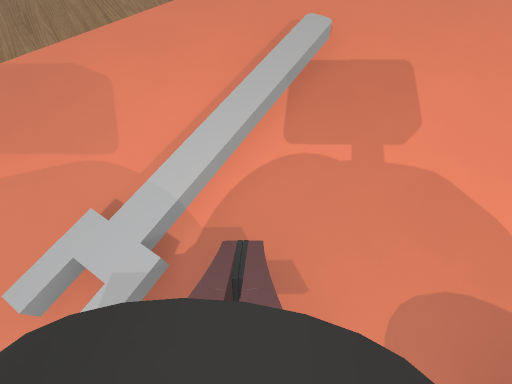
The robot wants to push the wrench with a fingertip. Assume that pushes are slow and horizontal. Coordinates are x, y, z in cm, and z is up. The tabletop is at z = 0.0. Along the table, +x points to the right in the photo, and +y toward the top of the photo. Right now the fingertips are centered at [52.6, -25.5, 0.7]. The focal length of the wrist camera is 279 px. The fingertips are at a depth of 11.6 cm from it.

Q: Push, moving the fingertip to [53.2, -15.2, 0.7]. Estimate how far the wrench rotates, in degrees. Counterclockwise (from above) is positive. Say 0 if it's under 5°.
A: 9

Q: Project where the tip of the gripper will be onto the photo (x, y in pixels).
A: [258, 83]

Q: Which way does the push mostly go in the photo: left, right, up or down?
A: up

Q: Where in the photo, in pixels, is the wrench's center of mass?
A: [212, 144]

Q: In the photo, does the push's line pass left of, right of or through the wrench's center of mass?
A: Right of it
